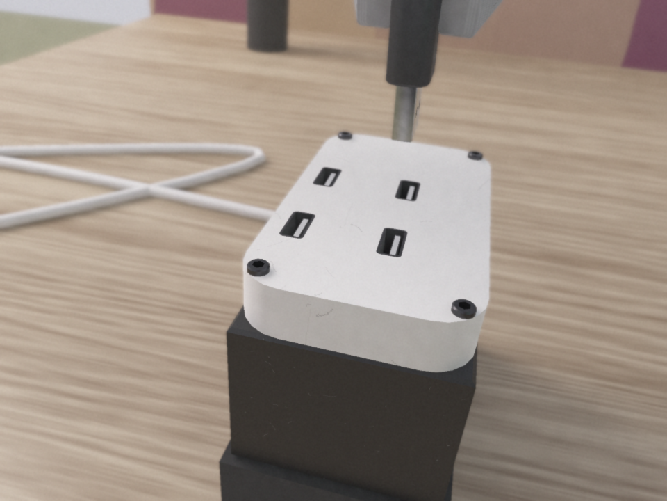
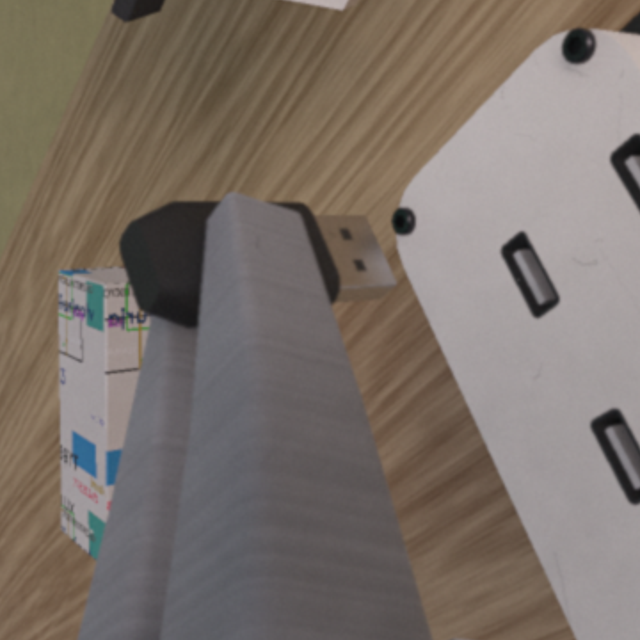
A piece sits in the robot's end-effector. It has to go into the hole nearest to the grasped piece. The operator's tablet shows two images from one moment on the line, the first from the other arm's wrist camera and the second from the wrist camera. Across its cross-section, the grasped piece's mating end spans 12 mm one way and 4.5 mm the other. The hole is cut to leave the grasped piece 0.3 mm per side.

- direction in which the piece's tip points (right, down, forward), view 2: [0.80, -0.05, 0.59]
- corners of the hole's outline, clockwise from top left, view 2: [502, 250], [522, 233], [557, 300], [536, 315]
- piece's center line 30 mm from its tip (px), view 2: [199, 263]
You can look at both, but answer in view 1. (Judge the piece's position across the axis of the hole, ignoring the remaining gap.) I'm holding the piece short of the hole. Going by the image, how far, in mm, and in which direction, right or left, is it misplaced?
0.7 mm, left
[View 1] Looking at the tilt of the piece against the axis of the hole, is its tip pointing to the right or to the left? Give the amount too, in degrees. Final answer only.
right, 2 degrees
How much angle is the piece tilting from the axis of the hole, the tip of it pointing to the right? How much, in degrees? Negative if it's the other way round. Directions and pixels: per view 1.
2
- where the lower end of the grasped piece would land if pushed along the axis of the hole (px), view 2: [517, 247]
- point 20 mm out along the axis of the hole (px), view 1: [402, 170]
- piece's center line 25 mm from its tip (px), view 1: [417, 11]
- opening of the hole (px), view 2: [529, 274]
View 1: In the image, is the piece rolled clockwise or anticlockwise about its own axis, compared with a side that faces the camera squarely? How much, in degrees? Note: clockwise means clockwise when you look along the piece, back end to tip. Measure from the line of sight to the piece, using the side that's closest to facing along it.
clockwise, 6 degrees
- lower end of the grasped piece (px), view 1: [404, 132]
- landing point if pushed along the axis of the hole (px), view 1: [387, 251]
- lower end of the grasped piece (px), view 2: [373, 257]
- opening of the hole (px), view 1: [392, 241]
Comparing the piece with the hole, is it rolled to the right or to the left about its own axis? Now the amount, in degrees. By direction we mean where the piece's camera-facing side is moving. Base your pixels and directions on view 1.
0 degrees
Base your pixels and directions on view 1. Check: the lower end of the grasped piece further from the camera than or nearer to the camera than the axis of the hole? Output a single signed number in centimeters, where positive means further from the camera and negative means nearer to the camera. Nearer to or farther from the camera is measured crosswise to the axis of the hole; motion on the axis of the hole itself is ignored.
-0.49
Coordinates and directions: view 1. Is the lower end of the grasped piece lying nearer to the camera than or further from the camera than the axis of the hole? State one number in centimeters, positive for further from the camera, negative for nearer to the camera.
-0.49
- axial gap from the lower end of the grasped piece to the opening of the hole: 3.12 cm
